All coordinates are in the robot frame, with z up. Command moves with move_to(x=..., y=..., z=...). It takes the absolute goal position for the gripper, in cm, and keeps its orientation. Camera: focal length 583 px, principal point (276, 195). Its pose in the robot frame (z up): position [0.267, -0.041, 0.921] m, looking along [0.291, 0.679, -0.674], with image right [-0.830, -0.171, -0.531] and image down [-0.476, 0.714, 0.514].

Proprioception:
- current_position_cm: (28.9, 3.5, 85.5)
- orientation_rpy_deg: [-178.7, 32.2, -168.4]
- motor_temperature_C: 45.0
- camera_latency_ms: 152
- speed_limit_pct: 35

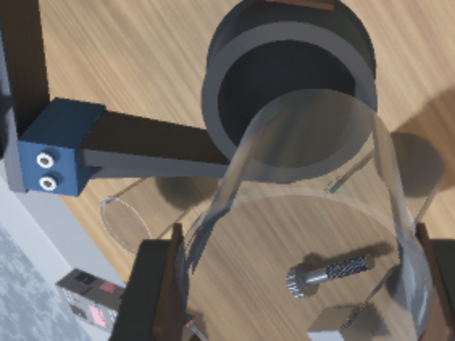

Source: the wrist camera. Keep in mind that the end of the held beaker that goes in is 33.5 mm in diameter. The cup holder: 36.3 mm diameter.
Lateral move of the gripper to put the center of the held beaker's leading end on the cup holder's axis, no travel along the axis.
move_to(x=29.5, y=3.7, z=85.8)

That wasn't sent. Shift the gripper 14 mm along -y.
move_to(x=28.9, y=2.1, z=85.5)
